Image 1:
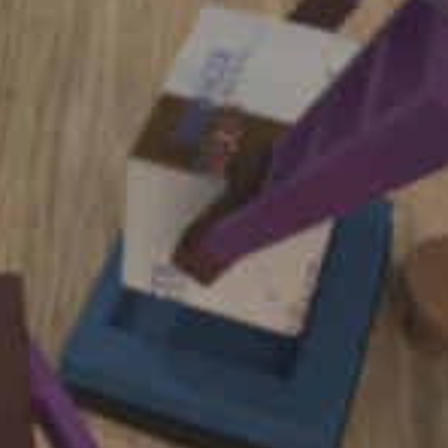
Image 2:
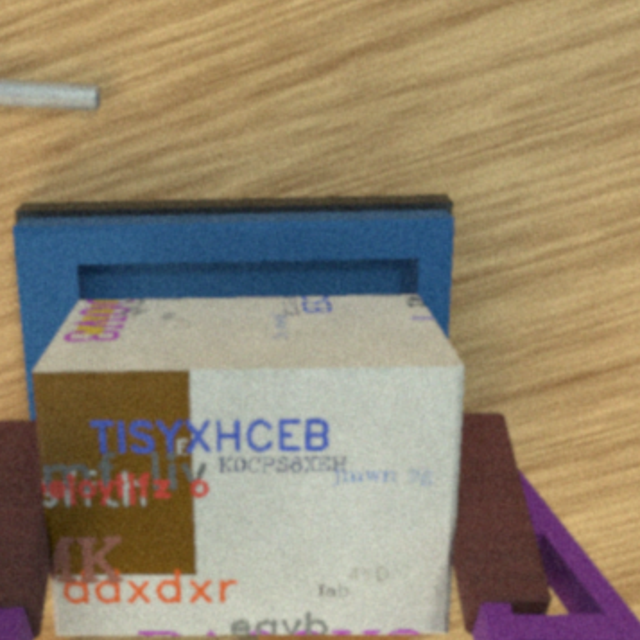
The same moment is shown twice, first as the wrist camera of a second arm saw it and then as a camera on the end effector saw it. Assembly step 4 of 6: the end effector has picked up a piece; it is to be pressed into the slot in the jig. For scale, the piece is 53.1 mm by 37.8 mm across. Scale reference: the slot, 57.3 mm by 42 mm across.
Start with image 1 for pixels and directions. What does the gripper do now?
It's lined up and straight, so guide it straight in.
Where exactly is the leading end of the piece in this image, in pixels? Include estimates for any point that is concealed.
[243, 224]
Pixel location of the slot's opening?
[233, 258]
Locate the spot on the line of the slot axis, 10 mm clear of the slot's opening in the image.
[238, 227]
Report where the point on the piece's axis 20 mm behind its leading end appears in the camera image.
[253, 156]
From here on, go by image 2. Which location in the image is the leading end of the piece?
[249, 408]
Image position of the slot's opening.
[248, 380]
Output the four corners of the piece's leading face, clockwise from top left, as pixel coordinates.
[85, 304], [411, 299], [403, 507], [100, 510]
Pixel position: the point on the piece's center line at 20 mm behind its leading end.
[249, 458]
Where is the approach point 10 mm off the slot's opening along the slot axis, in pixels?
[249, 400]
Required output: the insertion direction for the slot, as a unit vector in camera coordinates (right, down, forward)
[0.02, -0.32, 0.95]
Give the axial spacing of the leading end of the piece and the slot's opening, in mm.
11.4 mm
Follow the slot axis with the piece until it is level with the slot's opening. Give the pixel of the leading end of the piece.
[249, 385]
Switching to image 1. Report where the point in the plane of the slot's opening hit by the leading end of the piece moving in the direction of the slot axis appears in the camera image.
[237, 259]
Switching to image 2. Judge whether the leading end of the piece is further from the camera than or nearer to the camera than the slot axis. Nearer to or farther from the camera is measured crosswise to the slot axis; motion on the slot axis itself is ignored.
Further
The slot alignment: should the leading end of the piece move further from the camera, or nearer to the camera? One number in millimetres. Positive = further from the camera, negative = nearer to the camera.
-1.0
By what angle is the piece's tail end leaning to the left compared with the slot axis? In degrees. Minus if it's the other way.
0.3
